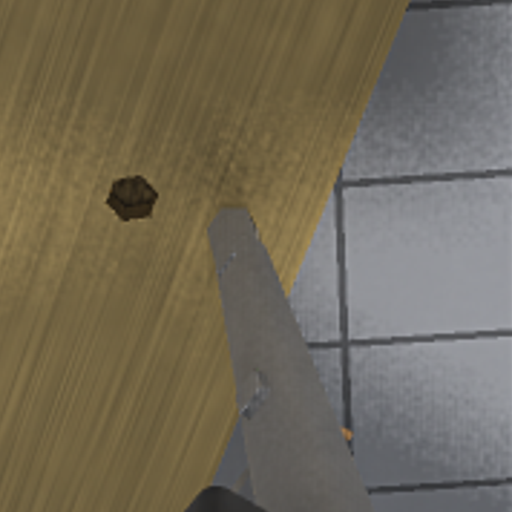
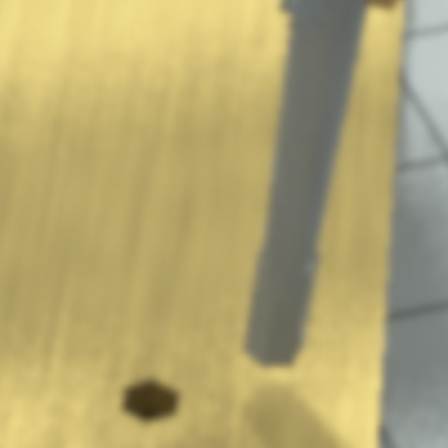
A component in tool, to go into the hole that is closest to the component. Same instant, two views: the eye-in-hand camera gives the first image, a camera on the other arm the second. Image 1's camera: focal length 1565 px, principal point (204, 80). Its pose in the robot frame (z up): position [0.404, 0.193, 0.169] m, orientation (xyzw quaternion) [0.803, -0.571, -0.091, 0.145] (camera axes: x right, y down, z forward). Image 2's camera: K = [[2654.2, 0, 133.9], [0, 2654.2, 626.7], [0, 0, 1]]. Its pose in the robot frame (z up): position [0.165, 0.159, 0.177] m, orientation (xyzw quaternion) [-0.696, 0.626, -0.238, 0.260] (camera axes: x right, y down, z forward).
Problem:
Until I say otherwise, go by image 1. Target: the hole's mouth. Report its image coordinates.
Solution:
(132, 199)
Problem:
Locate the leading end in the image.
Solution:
(232, 228)
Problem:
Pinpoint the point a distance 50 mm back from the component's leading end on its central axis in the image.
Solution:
(310, 502)
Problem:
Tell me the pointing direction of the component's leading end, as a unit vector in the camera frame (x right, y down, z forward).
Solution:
[-0.10, -0.33, 0.94]
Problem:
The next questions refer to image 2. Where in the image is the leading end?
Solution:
(272, 350)
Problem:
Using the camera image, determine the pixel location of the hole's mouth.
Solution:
(150, 400)
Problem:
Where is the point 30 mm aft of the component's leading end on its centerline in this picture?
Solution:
(320, 69)
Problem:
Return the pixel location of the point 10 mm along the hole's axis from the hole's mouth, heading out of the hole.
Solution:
(151, 316)
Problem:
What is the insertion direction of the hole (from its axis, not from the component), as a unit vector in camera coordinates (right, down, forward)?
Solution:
[-0.01, 0.66, 0.75]
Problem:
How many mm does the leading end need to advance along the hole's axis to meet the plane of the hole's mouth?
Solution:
5 mm
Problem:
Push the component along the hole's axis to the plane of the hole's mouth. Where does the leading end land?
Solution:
(270, 391)
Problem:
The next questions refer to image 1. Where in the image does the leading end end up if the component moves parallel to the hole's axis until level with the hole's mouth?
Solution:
(230, 209)
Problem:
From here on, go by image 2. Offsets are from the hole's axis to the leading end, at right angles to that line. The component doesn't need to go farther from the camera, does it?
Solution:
No, it doesn't.
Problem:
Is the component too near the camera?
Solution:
No
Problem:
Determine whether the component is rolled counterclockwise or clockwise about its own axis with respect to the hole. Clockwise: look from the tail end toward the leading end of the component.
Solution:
Clockwise
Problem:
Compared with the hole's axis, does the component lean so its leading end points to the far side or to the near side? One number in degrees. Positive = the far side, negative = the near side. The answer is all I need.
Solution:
-1
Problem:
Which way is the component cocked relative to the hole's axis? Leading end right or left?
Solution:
Left
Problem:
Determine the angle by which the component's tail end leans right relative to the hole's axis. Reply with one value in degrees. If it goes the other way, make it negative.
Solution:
5
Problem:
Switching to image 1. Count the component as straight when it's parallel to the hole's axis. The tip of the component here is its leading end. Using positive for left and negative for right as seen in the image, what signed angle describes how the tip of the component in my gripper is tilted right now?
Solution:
5°
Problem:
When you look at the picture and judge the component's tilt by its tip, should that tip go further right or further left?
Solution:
The tip should go further right.
